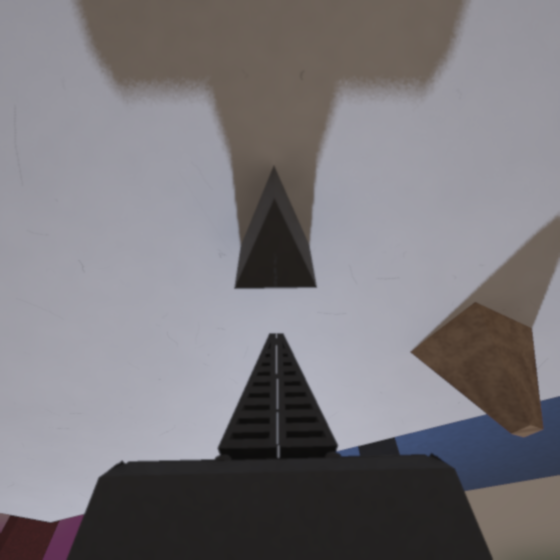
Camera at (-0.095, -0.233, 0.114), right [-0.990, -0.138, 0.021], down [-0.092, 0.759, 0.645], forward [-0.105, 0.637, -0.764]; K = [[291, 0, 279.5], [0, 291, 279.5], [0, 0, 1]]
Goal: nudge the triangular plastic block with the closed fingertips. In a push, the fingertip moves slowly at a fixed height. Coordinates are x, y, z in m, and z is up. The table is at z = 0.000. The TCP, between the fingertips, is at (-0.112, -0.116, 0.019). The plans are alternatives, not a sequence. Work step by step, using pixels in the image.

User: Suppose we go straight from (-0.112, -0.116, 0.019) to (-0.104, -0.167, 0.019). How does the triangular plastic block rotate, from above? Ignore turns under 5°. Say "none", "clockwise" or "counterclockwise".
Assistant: Center of mass: (275, 240)
Path: (276, 335) to (275, 252)
The line of the push goes through the center of mass.
That leaves almost no lever to turn it.
Answer: none

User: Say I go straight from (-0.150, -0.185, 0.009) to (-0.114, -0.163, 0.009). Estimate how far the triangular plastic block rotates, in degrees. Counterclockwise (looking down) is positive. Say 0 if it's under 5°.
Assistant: Center of mass: (275, 240)
Path: (392, 214) to (296, 250)
Looking along the push, its line passes 0.012 m left of the center of mass.
Pushing on the left turns it clockwise.
Answer: -36

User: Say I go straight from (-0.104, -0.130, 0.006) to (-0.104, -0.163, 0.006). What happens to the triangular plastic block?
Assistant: Center of mass: (275, 240)
Path: (265, 298) to (273, 243)
The line of the push goes through the center of mass.
That leaves almost no lever to turn it.
Answer: It slides along with almost no turn.

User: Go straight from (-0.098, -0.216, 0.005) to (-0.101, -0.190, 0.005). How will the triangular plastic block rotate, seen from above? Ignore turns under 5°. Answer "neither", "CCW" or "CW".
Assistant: Center of mass: (275, 240)
Path: (273, 105) to (274, 183)
The line of the push goes through the center of mass.
That leaves almost no lever to turn it.
Answer: neither
